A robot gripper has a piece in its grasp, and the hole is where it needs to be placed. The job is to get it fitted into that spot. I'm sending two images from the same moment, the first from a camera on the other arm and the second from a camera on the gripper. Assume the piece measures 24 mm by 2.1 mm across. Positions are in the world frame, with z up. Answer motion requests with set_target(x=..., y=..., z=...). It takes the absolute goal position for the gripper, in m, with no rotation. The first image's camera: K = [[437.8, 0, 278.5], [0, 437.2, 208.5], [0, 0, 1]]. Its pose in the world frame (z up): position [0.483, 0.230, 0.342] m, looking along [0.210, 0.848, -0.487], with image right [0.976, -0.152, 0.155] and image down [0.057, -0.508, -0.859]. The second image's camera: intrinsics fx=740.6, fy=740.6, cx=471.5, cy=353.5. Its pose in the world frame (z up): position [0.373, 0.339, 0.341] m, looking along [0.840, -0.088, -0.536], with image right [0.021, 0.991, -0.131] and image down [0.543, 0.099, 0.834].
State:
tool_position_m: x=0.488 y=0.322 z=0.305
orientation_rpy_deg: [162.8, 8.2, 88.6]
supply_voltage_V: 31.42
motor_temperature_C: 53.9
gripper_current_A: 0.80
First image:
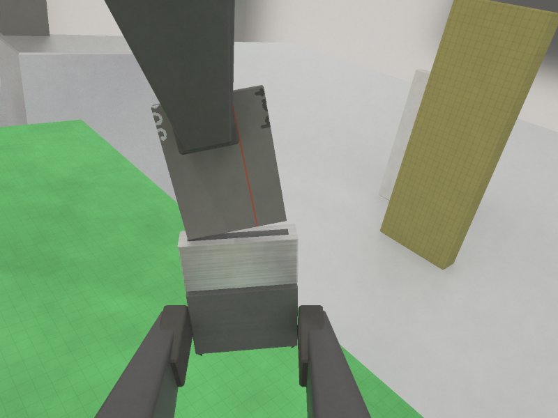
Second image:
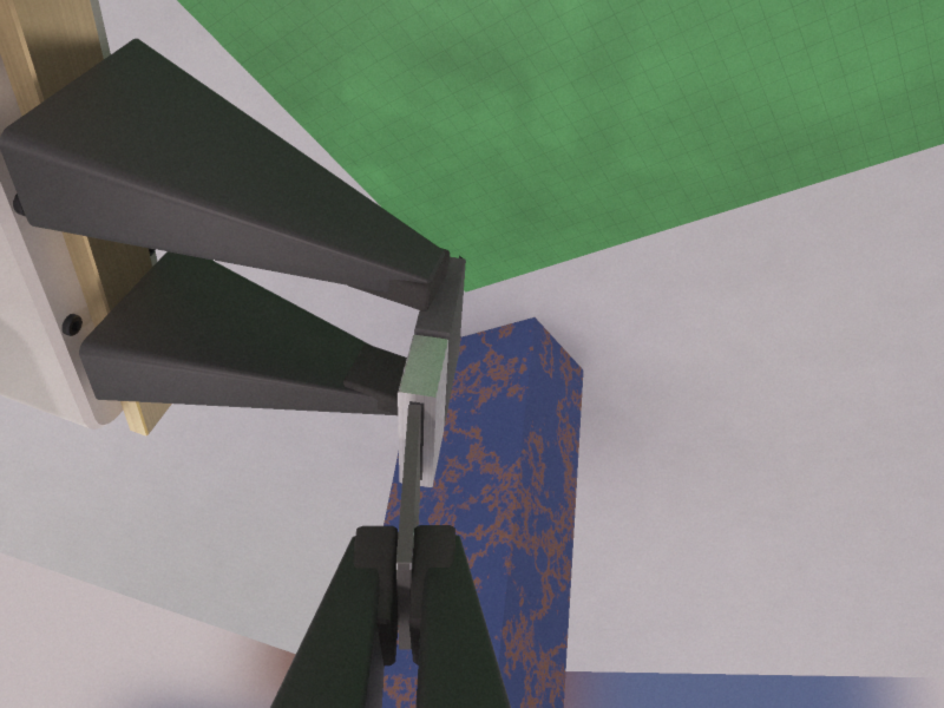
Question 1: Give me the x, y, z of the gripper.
x=0.488 y=0.322 z=0.305

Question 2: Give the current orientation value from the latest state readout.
[162.8, 8.2, 88.6]

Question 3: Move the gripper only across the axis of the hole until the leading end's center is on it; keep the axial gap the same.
set_target(x=0.488, y=0.322, z=0.305)
